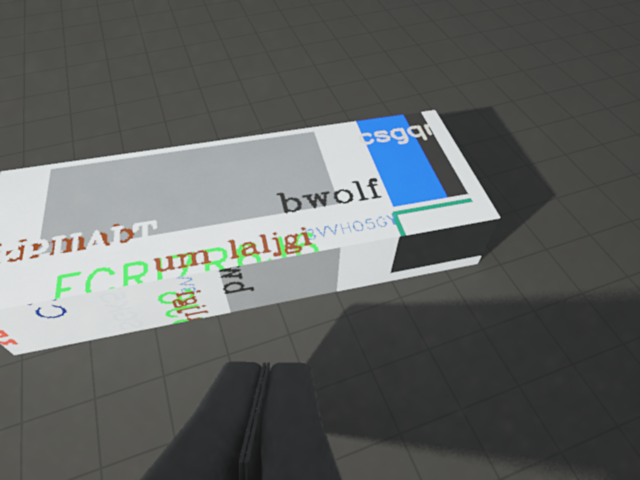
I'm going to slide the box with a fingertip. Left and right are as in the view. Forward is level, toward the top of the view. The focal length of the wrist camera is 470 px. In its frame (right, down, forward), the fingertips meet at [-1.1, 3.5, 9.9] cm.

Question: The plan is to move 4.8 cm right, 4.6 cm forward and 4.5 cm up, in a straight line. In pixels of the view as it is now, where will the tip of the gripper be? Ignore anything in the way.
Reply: [515, 94]

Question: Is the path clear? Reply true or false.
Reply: true

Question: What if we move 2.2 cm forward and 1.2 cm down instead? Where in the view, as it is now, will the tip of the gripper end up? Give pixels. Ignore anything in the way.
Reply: [276, 336]
